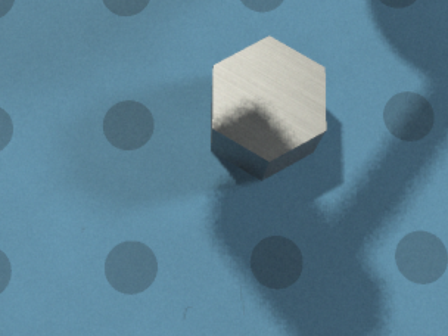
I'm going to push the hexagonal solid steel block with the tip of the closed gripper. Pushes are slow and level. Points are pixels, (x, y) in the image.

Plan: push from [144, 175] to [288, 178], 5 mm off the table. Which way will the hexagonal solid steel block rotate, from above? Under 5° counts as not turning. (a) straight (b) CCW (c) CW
b
